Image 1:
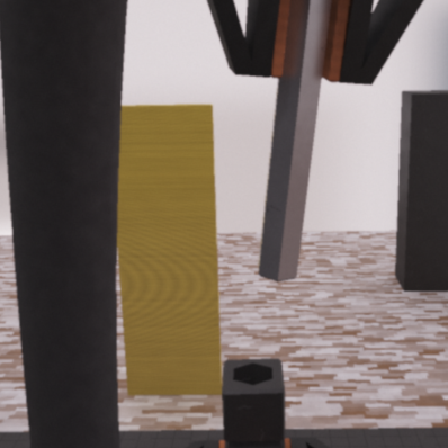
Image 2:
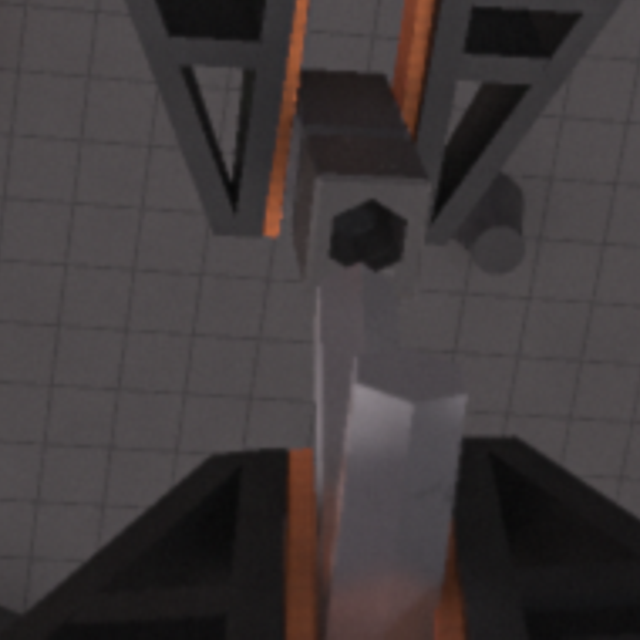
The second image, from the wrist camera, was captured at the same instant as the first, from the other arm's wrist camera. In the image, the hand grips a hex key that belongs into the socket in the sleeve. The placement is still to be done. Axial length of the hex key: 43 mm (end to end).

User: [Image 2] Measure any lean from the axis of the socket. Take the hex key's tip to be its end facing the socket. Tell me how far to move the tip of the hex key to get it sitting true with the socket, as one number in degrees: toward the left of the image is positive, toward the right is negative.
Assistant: 5°
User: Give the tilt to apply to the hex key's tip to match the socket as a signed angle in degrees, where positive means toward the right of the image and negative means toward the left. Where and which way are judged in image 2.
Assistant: -5°
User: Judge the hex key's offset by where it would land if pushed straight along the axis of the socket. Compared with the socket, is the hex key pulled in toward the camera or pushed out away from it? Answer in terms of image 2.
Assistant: Pulled in
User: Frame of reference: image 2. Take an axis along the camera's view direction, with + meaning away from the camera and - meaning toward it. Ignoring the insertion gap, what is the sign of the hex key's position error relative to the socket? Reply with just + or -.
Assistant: -
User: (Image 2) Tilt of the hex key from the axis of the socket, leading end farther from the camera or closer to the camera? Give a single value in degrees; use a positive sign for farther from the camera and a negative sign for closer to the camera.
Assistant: 5
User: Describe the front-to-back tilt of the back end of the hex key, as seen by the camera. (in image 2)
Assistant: Leaning toward the camera
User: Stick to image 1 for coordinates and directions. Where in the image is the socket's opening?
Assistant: [252, 373]
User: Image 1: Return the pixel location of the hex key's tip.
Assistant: [276, 273]
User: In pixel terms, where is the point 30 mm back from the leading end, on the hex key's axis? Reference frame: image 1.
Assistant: [303, 37]
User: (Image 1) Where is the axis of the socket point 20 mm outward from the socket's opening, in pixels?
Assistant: [249, 240]
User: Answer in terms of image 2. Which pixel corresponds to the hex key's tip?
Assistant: [355, 301]
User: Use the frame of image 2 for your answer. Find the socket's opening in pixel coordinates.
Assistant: [367, 238]
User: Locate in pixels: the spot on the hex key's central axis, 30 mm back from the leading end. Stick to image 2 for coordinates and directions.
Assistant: [368, 543]
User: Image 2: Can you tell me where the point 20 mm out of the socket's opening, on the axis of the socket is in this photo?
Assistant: [410, 374]
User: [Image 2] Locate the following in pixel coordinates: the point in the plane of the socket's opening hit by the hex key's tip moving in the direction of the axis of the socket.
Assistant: [325, 198]
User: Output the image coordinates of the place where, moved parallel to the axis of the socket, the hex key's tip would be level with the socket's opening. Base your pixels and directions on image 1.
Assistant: [278, 383]
